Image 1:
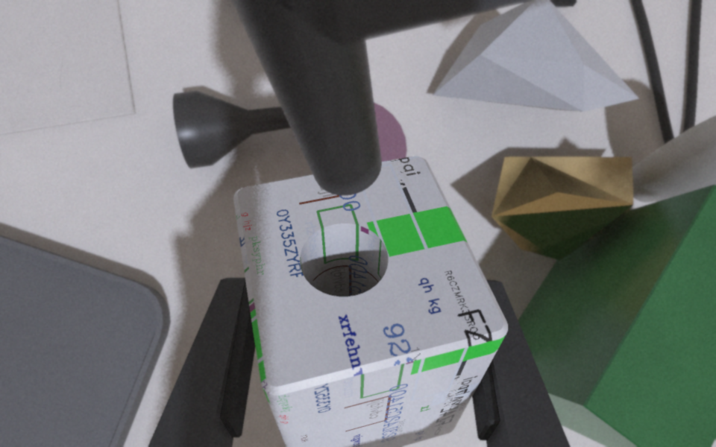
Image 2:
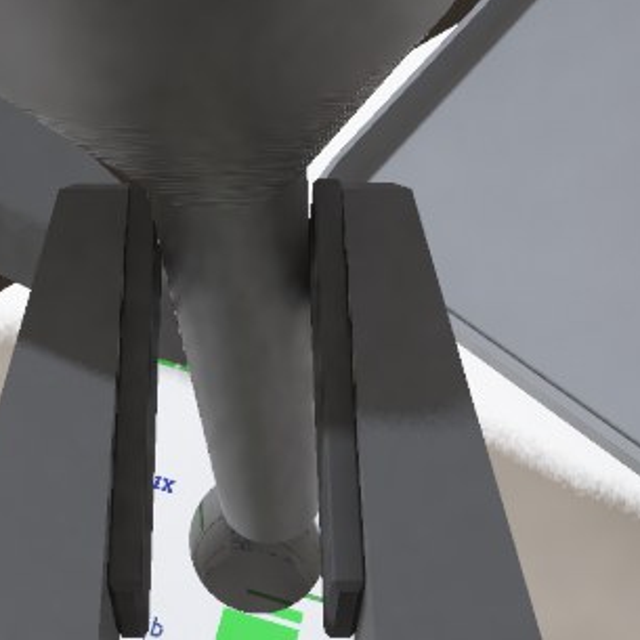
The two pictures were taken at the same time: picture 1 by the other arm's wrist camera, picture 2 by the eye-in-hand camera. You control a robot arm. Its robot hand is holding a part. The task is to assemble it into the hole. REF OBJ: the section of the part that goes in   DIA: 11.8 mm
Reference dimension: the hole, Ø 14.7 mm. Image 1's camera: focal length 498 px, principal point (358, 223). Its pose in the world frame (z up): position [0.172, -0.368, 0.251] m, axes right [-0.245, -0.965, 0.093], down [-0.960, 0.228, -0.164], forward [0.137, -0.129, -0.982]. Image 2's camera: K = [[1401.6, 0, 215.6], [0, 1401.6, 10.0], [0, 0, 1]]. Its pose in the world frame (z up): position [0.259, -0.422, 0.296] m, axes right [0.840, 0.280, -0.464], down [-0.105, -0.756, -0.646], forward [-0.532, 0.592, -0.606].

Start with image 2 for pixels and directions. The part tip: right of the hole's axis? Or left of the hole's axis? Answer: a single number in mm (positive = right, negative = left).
1
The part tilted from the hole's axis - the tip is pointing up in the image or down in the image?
Down
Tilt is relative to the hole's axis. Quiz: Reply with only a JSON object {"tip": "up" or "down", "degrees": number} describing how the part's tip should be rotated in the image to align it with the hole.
{"tip": "up", "degrees": 13}
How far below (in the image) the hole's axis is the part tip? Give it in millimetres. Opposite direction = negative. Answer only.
1
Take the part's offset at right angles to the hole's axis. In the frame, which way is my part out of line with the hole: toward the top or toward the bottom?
bottom
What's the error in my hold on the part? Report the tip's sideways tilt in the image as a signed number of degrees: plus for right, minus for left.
5°
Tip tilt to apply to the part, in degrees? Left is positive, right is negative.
+5°
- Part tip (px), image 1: (347, 165)
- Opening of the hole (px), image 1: (344, 258)
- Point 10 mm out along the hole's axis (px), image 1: (343, 220)
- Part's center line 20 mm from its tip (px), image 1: (314, 55)
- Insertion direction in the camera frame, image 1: [-0.01, 0.62, 0.79]
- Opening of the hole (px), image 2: (258, 540)
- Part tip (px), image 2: (270, 495)
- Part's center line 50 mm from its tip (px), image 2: (218, 120)
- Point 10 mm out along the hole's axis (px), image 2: (259, 512)
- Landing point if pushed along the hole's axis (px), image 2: (266, 552)
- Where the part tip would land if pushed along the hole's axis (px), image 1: (348, 251)
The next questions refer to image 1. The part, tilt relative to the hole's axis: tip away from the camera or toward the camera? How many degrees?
Away, 11°
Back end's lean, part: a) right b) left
b
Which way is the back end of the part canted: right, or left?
It's canted left.
